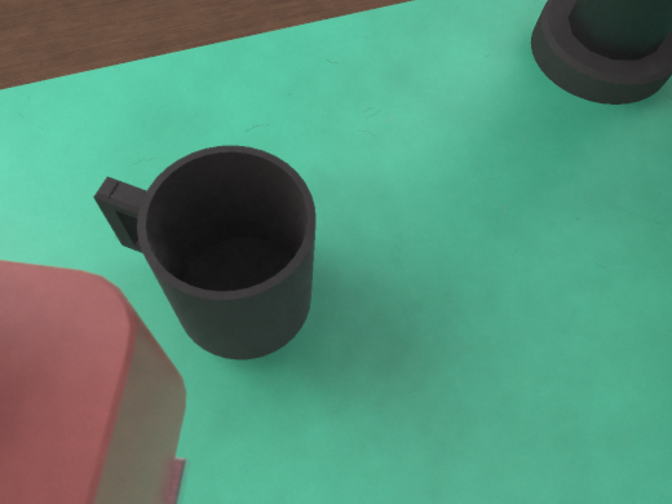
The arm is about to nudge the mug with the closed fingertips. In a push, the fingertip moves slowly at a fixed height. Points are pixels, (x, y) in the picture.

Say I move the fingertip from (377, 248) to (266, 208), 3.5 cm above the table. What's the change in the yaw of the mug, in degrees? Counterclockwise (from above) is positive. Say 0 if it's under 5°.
28
